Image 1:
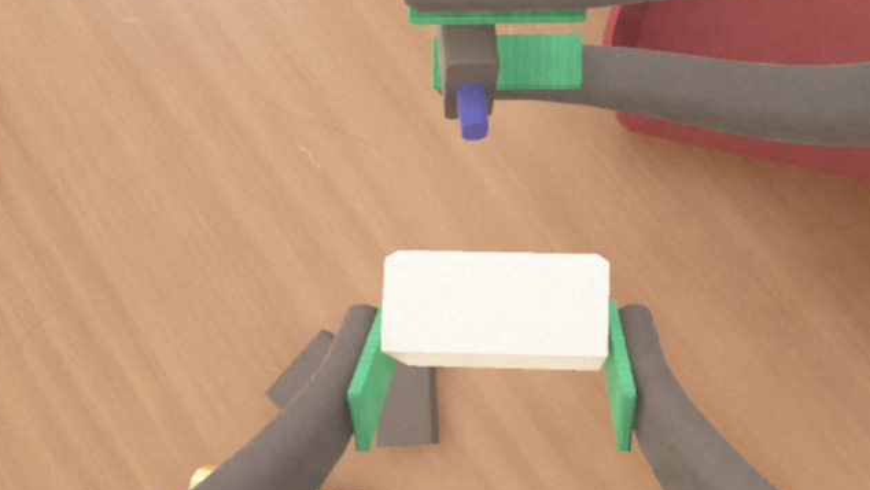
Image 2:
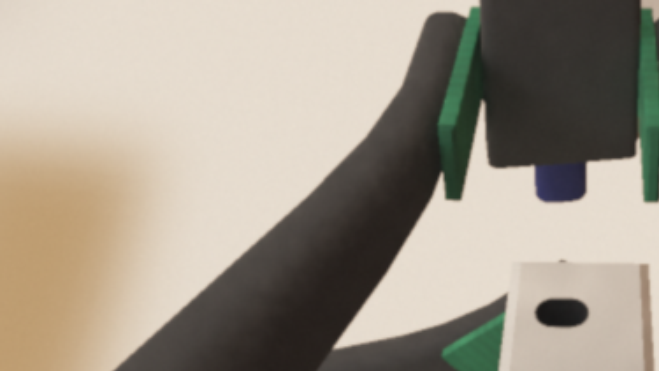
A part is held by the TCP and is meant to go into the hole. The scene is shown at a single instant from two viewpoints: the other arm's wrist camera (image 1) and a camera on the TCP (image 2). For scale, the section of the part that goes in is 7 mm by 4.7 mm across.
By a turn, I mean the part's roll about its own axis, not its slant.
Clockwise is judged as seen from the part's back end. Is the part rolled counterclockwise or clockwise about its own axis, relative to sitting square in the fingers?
counterclockwise
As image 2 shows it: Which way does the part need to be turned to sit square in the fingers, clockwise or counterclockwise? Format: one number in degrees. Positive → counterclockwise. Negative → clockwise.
-10
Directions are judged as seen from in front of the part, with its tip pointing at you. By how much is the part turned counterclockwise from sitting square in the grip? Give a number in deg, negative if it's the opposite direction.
-10
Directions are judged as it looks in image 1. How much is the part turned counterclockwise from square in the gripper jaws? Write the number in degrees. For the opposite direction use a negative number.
-10
